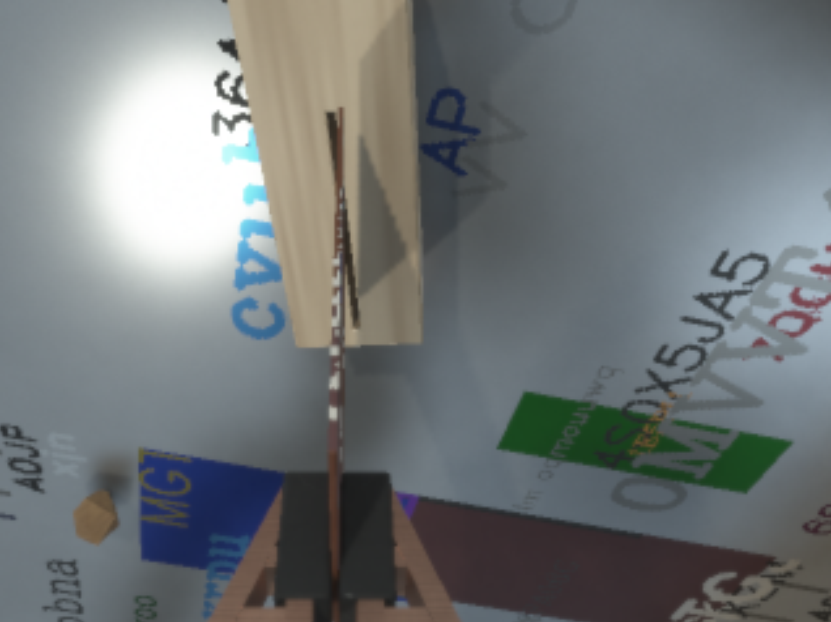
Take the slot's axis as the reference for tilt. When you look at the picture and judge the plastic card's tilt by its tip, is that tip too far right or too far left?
The tip is too far left.
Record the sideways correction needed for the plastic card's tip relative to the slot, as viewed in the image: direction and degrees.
Right, 4°
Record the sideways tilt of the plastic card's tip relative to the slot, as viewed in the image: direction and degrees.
Left, 4°
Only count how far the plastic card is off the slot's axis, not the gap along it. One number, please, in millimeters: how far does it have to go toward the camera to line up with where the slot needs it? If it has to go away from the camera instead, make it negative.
-4.9 mm
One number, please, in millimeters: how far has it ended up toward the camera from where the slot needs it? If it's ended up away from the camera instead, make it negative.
+4.9 mm
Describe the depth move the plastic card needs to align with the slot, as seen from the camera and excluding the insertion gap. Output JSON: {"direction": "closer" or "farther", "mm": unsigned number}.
{"direction": "farther", "mm": 4.9}
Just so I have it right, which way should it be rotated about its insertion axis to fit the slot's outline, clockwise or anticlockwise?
Anticlockwise
